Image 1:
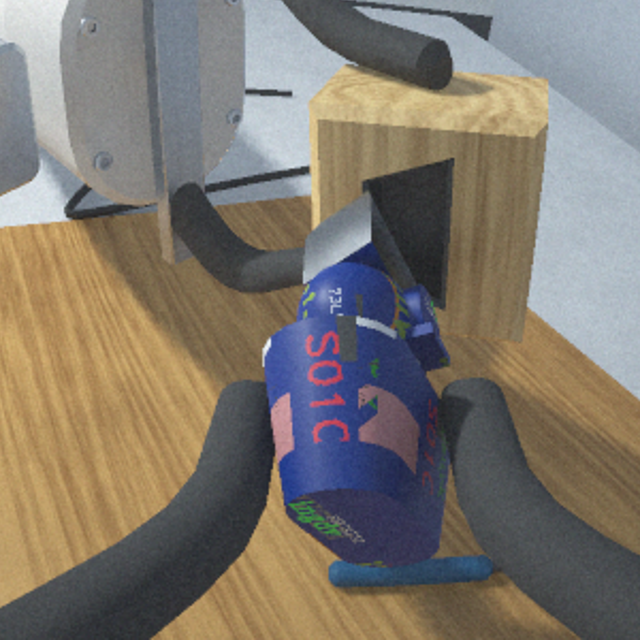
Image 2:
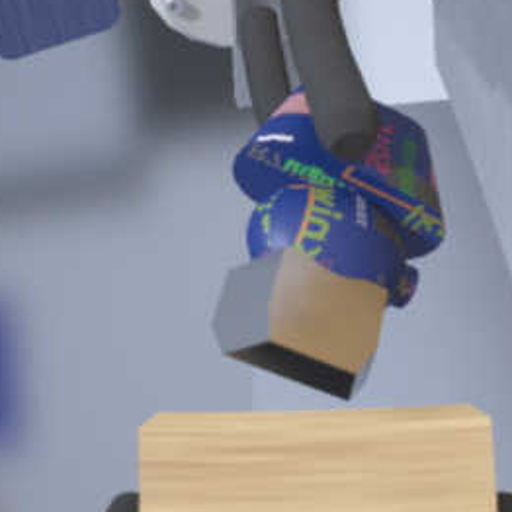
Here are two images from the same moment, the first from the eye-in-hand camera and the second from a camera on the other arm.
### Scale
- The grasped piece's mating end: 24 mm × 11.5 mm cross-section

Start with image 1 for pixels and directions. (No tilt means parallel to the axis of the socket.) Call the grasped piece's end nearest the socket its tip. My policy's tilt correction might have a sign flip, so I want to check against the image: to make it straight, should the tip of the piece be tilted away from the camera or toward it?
The tip should be tilted away from the camera.
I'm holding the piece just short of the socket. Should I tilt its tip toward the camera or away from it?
Away from the camera.
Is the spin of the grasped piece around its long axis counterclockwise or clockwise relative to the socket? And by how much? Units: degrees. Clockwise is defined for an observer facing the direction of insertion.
20° counterclockwise
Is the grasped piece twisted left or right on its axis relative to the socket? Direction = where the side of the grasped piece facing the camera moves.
Left
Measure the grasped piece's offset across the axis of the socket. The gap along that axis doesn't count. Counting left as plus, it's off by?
5.5 mm
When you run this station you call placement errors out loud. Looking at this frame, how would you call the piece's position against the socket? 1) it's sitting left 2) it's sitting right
1
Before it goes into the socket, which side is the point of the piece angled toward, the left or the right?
It's angled toward the left.
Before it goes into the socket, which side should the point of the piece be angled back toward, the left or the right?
It should be angled back toward the right.
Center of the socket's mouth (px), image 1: [405, 234]
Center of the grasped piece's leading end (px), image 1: [362, 242]
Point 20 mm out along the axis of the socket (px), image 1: [377, 305]
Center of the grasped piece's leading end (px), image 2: [300, 368]
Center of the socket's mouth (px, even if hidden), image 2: [309, 421]
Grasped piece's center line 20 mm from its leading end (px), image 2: [330, 245]
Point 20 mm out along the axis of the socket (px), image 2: [305, 280]
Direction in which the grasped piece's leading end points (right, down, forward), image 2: [-0.20, 0.82, -0.53]
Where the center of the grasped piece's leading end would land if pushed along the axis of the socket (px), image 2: [301, 417]
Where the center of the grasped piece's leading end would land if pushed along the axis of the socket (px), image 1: [372, 223]
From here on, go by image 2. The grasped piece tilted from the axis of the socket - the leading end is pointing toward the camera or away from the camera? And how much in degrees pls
15° toward
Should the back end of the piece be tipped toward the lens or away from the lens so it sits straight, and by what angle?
Toward the lens, 15°
